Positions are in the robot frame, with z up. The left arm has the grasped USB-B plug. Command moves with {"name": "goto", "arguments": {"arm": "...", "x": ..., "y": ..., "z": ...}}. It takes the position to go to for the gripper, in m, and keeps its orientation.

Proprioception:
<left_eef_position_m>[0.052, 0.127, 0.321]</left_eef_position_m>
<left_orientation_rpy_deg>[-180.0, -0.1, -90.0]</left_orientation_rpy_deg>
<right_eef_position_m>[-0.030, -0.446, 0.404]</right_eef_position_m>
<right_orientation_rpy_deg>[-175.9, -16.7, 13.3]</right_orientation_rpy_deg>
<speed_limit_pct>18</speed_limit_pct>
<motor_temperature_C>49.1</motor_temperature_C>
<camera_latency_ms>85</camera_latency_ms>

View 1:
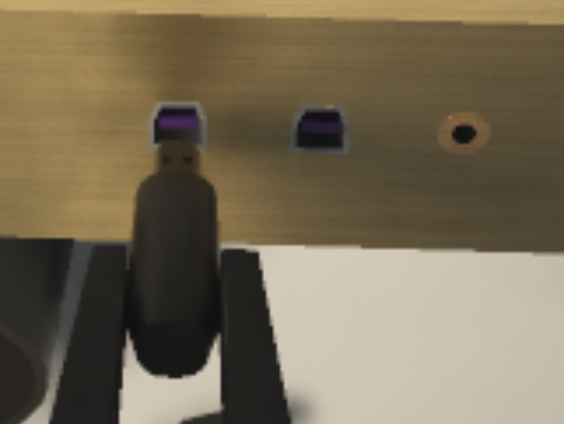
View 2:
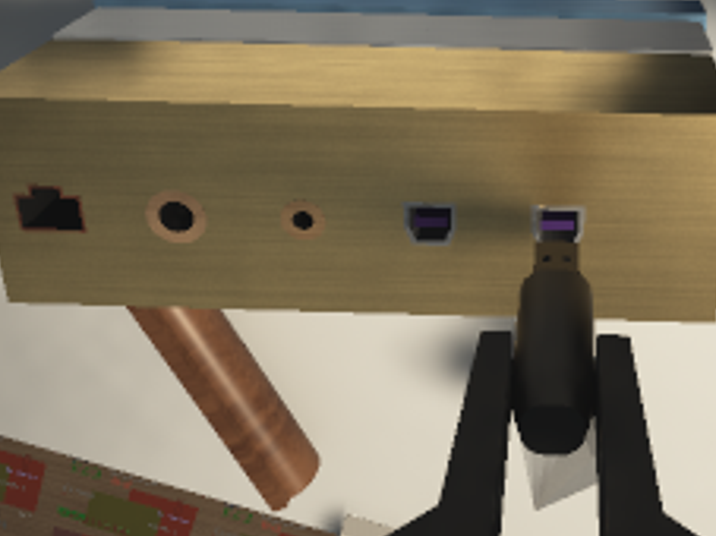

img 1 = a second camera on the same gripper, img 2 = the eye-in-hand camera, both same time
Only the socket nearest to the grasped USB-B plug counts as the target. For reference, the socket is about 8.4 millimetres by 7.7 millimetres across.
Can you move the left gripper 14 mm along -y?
{"name": "goto", "arguments": {"arm": "left", "x": 0.052, "y": 0.113, "z": 0.321}}
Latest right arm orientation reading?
[-175.9, -16.7, 13.3]
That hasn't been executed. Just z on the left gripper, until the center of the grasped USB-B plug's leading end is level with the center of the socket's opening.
{"name": "goto", "arguments": {"arm": "left", "x": 0.052, "y": 0.127, "z": 0.311}}
